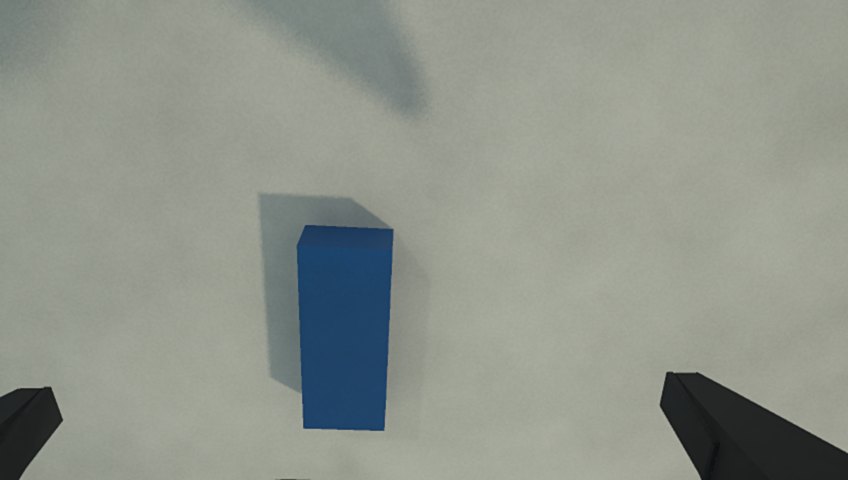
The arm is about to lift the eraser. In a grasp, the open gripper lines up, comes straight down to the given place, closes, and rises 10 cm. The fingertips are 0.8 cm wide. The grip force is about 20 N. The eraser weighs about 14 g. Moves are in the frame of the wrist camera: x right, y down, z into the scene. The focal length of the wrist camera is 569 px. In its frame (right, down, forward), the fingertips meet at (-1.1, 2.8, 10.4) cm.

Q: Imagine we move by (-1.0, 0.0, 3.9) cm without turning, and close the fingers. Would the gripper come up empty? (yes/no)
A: yes

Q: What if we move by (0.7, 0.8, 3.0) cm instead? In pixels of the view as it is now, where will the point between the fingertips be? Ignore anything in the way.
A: (408, 394)

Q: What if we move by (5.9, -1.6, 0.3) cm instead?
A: (679, 303)

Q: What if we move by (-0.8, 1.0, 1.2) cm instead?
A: (331, 430)
